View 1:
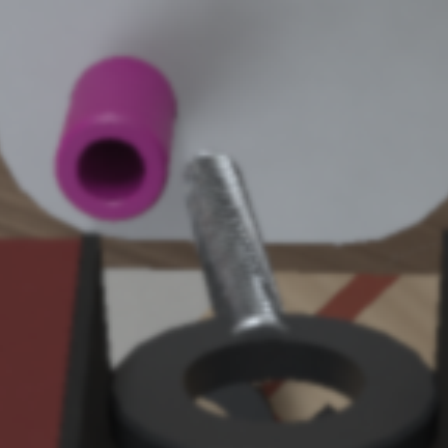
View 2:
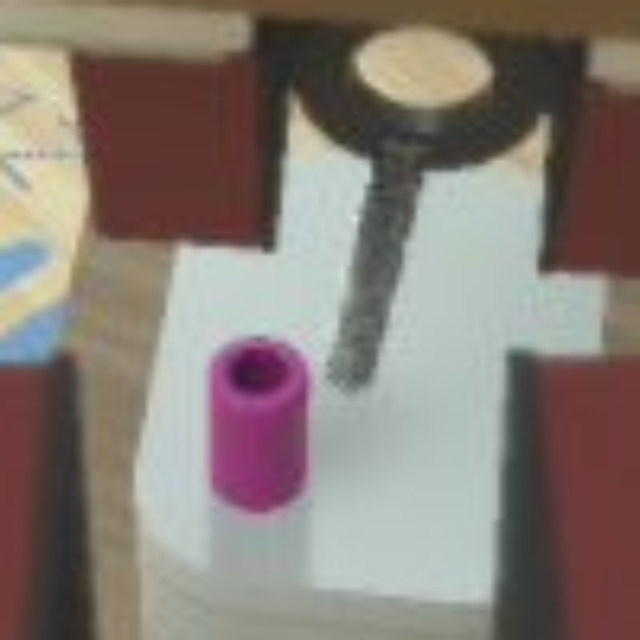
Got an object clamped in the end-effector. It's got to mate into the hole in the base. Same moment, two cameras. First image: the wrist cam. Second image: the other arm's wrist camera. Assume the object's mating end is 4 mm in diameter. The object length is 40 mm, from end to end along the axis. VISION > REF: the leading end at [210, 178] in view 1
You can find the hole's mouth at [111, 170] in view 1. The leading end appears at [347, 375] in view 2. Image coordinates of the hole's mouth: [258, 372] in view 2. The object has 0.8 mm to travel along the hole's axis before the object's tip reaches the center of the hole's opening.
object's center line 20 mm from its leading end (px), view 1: [246, 304]
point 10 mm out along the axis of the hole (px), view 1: [99, 230]
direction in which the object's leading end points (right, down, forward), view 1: [-0.13, -0.45, 0.88]
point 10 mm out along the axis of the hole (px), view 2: [258, 283]
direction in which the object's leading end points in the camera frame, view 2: [-0.14, 0.57, 0.81]
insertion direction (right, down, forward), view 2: [-0.02, 0.57, 0.82]
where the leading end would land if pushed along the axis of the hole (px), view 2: [346, 381]
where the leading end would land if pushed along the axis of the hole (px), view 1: [211, 173]
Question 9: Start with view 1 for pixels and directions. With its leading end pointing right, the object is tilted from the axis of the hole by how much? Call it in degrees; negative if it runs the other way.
-7
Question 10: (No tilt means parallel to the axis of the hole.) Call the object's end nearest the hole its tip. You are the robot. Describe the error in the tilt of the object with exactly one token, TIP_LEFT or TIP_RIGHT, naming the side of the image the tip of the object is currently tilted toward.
TIP_LEFT
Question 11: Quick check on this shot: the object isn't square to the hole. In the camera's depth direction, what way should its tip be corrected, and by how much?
Toward the camera, 2°
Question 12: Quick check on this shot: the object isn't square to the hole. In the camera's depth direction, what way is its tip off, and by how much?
Away from the camera, 2°
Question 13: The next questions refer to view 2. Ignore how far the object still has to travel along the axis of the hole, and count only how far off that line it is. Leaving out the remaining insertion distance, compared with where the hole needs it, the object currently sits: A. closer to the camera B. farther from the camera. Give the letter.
A
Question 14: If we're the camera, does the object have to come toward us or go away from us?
away from us
